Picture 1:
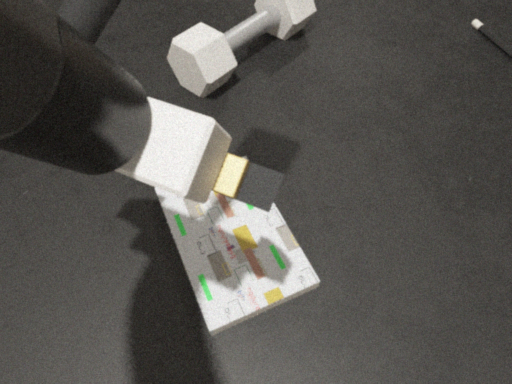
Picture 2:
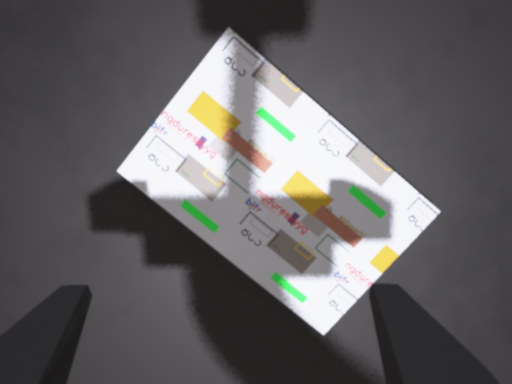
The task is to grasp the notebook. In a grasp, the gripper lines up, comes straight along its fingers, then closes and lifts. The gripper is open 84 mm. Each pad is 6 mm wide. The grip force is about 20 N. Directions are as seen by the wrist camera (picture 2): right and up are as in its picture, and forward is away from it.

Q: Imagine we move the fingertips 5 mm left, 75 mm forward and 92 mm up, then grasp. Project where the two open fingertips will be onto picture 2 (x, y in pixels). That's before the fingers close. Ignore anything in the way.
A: (141, 62) and (316, 60)

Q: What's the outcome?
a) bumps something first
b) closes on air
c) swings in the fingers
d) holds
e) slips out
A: e
